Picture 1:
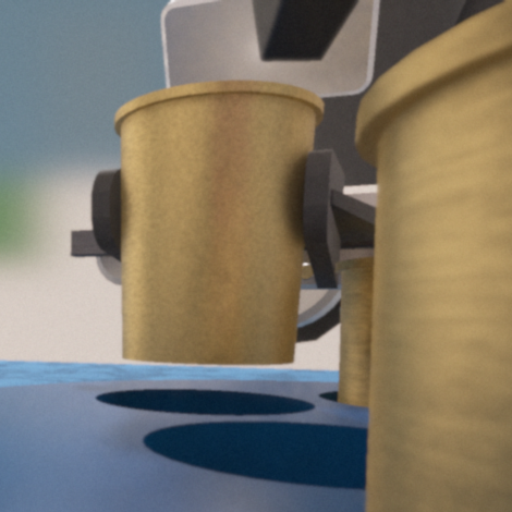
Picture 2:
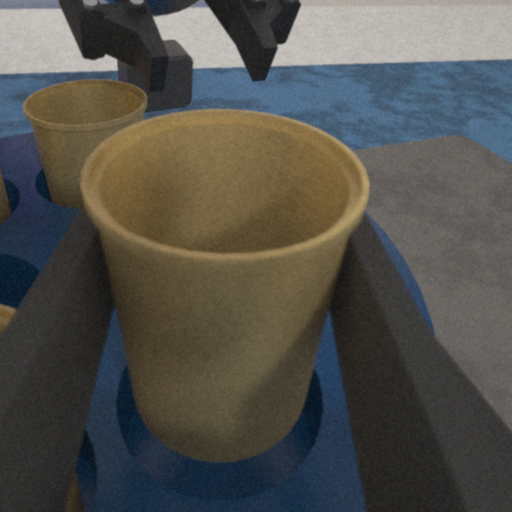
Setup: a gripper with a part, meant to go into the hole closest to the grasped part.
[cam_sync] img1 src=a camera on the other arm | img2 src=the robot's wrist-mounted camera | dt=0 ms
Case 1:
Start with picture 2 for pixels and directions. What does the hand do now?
It's lined up and straight, so guide it straight in.
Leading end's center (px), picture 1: (205, 359)
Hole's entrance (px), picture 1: (201, 400)
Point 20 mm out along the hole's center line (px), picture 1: (204, 313)
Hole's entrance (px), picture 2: (220, 388)
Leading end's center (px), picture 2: (220, 373)
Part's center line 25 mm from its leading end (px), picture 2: (222, 295)
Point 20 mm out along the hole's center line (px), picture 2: (221, 333)
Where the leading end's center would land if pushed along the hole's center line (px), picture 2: (219, 397)
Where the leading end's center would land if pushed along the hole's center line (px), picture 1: (204, 399)
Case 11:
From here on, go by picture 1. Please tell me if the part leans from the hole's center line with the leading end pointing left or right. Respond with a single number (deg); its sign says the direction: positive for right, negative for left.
0
